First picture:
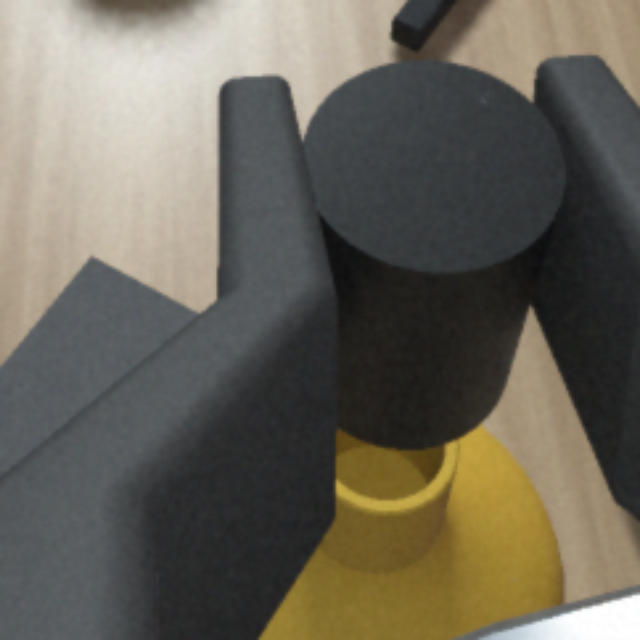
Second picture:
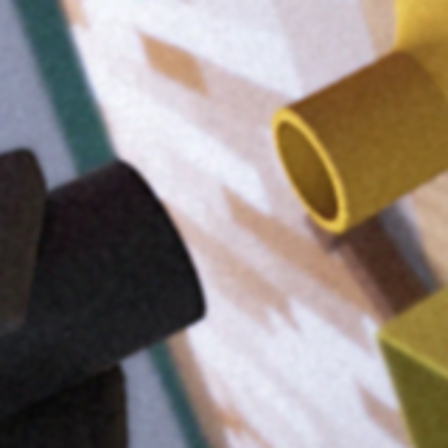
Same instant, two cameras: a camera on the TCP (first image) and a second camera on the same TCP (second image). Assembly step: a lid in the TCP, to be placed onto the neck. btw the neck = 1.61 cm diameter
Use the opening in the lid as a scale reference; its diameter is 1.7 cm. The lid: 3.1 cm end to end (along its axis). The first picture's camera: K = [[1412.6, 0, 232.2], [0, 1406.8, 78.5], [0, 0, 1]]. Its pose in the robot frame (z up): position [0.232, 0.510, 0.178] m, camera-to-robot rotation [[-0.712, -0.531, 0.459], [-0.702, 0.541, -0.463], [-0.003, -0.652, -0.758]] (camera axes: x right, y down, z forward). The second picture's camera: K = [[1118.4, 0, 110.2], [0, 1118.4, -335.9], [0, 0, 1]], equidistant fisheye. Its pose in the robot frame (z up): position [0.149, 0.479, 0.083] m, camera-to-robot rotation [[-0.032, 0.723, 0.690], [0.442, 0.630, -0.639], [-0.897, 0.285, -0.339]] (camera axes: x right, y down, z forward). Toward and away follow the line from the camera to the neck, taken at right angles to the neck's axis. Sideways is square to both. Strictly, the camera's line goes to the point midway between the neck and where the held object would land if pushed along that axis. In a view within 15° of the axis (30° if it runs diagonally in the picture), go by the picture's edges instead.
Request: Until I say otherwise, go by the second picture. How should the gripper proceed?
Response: It's lined up and straight, so slide it straight on.
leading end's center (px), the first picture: (400, 350)
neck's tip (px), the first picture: (382, 440)
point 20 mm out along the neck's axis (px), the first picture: (399, 343)
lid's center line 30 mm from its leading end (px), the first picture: (431, 166)
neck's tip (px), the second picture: (306, 172)
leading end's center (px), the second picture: (160, 239)
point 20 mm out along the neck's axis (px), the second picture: (146, 250)
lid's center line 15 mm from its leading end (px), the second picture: (33, 298)
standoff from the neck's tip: 18.1 mm
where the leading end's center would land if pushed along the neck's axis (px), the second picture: (304, 168)
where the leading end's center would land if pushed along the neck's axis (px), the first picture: (385, 437)
